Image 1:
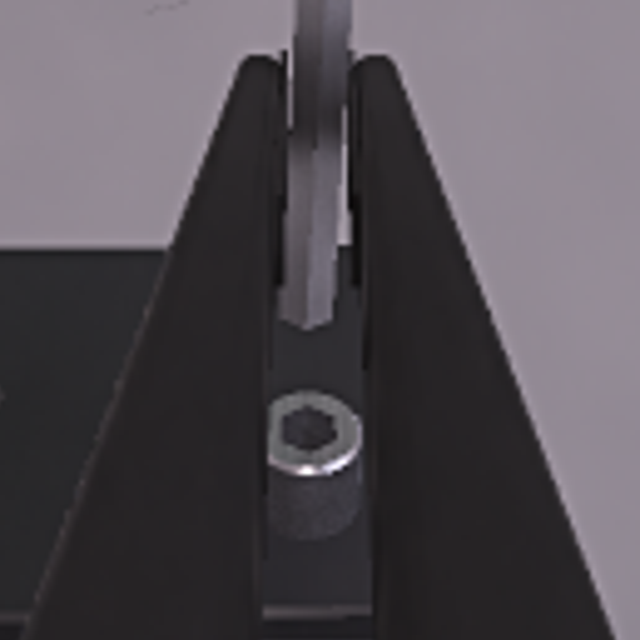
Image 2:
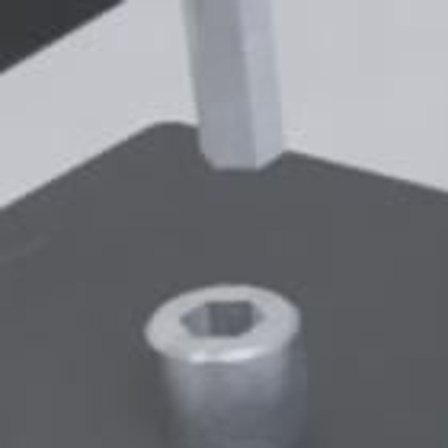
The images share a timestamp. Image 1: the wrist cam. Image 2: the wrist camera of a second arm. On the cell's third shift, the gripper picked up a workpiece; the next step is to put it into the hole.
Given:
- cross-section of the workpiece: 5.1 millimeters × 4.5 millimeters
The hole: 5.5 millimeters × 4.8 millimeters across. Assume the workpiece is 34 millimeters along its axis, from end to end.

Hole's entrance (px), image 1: (308, 428)
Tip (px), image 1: (305, 311)
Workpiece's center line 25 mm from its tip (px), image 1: (320, 60)
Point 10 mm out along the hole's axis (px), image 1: (310, 331)
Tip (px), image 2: (243, 155)
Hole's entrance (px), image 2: (222, 318)
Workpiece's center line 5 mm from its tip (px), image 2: (234, 76)
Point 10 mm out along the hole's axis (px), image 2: (204, 163)
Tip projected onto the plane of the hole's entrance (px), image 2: (257, 292)
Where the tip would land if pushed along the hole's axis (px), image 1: (303, 396)
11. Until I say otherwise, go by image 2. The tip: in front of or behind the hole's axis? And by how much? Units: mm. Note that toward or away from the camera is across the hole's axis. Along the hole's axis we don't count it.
Behind, 3.0 mm
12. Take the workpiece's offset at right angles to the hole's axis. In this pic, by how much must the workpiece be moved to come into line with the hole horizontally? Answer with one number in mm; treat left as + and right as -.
+2.3 mm
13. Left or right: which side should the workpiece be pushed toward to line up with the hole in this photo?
left
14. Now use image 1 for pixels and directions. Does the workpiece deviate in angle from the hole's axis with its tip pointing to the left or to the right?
Left
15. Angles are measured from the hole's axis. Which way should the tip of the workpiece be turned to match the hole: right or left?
Right
